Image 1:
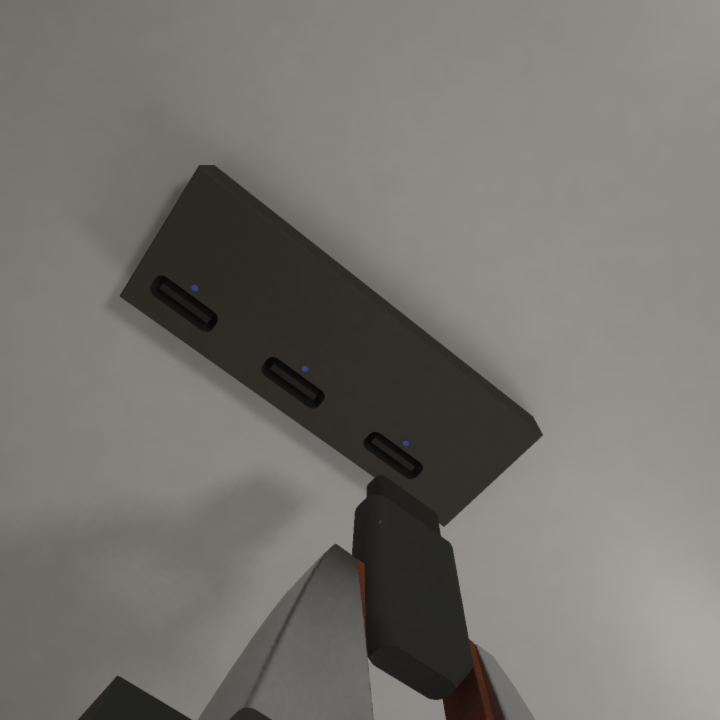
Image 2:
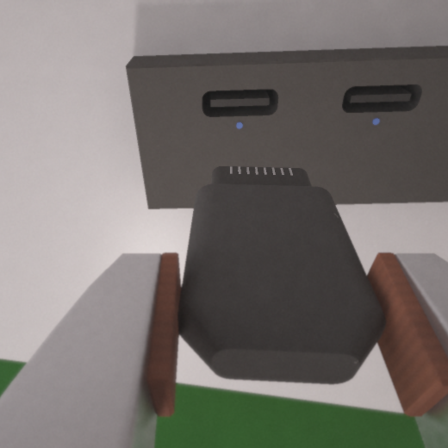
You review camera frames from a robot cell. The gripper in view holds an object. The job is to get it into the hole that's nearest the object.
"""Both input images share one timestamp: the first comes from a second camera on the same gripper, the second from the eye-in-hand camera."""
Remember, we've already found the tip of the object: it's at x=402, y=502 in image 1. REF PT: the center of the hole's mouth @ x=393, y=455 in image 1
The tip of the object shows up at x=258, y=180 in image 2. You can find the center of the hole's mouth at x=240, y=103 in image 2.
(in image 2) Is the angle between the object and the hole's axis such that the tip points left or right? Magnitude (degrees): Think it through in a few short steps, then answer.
Tip at x=258, y=180
30 mm back along its center line: x=270, y=265
If it were straight, that would be at x=279, y=267
The difference has a component of 8.1 px left
At about 6.04 px/mm, that's 8.1 / 6.04 = 1.3 mm
Its rear end leans asin(1.3 / 30) = 2° that way, so its tip points right
Answer: Right, 2°
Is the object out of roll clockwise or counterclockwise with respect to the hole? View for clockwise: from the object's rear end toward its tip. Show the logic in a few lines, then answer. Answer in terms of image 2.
Across its tip, its midline runs from x=211, y=179 to x=306, y=181
Matched to the hole, that would run from x=211, y=180 to x=306, y=180
So it's rolled about 2° clockwise
Answer: Clockwise
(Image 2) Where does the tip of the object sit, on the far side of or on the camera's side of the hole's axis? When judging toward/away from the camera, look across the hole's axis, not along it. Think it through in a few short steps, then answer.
Image 2: tip at x=258, y=180, hole at x=240, y=103
Image 1: tip at x=402, y=502, hole at x=393, y=455
Let g be the gap along the axis, d the offset away from image 2's camera, and s the offset to the right in image 2
s ≈ 0.3 mm
In image 2 it looks 17.7 mm out along the axis: 0.31 g + 0.95 d = 17.7
In image 1 it looks 12.4 mm out along the axis: 0.52 g - 0.78 d - 0.35 s = 12.4
Solving: g = 34.9 mm, d = 7.2 mm
Answer: Far side
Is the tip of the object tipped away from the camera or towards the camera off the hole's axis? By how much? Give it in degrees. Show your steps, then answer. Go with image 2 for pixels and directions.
If it were straight, the object would be seen about 30° from end-on
It's seen about 29° from end-on
Its rear end leans 30 - 29 = 1° towards the camera, so its tip points away from the camera
Answer: Away, 1°
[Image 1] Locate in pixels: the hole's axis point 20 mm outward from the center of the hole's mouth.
x=392, y=490
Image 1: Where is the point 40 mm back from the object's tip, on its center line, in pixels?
x=410, y=631
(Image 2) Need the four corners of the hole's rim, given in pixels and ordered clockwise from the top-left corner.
x=201, y=91, x=279, y=88, x=277, y=115, x=202, y=117
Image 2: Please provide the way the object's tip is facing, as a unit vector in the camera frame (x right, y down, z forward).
[0.05, -0.60, 0.80]
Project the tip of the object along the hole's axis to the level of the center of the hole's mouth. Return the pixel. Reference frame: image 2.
x=246, y=125
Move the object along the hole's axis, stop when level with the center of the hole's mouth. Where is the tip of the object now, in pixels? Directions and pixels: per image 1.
x=401, y=438
